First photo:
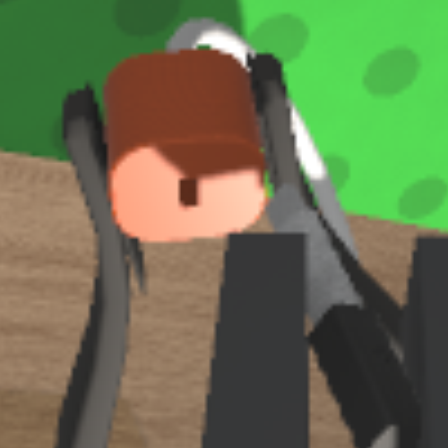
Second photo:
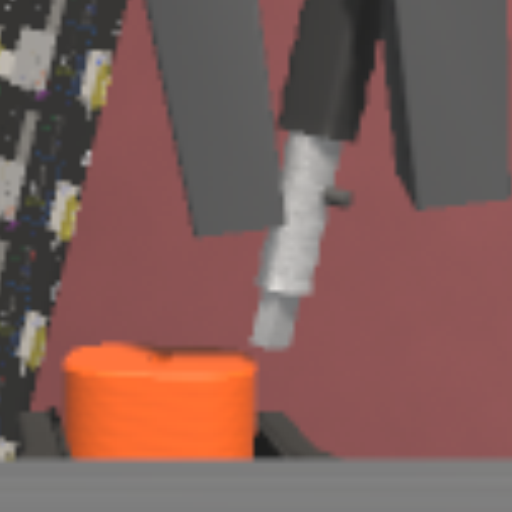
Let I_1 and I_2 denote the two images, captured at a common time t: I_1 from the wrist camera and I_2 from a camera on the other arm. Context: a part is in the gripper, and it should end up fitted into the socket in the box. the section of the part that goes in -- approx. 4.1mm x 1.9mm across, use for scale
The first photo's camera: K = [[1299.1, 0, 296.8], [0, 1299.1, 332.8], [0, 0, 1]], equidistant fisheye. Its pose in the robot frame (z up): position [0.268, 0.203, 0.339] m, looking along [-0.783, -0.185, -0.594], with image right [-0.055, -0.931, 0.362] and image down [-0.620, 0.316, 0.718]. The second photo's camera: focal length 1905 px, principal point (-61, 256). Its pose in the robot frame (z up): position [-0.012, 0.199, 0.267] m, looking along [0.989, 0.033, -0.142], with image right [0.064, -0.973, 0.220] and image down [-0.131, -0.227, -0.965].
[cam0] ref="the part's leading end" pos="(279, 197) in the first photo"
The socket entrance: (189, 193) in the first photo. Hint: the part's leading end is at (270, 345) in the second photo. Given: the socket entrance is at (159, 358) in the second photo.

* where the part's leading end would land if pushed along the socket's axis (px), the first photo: (278, 188)
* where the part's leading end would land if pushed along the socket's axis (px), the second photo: (269, 362)
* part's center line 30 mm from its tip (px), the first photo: (376, 399)
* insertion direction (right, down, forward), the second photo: [0.00, 0.99, 0.12]
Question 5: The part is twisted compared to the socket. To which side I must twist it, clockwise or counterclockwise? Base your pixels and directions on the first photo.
Counterclockwise
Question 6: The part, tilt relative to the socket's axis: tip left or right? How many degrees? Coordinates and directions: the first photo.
left, 11 deg
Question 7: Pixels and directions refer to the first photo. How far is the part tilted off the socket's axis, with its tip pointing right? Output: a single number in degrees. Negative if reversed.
-11
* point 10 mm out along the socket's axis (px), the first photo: (197, 257)
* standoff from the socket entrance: 2 mm
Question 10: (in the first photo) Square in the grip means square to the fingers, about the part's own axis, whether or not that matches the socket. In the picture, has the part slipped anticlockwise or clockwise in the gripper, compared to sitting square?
clockwise
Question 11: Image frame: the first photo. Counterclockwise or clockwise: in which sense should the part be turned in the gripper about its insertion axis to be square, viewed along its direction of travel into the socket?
Counterclockwise
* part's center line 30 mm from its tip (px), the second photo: (339, 27)
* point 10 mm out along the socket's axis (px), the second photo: (160, 253)
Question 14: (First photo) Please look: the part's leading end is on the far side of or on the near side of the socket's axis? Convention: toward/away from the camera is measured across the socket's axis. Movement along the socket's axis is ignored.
far side
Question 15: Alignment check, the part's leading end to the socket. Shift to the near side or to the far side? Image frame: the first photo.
near side
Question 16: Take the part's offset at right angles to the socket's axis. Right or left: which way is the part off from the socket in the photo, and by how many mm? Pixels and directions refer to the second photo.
Right, 10 mm
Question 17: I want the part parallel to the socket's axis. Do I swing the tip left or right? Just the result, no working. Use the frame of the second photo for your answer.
right
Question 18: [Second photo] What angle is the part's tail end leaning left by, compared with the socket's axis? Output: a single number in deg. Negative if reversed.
-11
